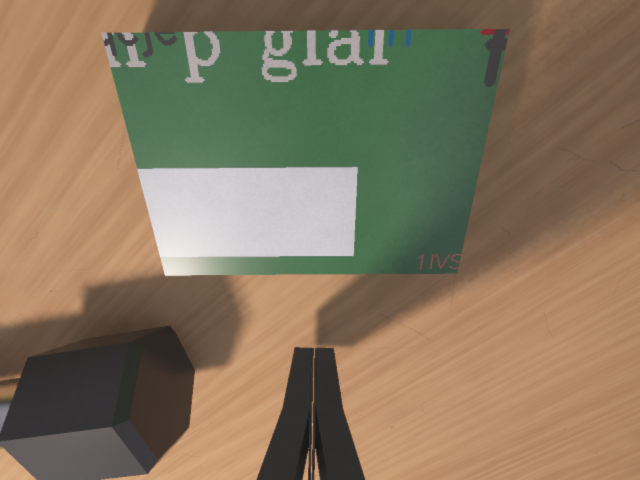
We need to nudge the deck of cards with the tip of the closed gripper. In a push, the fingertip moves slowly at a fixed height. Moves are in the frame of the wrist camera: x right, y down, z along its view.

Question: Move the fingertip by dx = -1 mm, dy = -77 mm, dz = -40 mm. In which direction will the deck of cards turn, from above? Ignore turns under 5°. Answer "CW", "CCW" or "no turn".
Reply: no turn

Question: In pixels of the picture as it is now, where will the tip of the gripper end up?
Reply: (306, 132)

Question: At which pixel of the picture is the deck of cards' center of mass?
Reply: (309, 163)

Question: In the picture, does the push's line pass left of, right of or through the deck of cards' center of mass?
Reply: Through it

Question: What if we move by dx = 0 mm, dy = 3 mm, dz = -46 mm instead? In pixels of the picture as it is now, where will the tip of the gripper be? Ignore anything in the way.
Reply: (310, 446)

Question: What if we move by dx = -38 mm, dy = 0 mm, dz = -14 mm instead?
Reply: (201, 380)
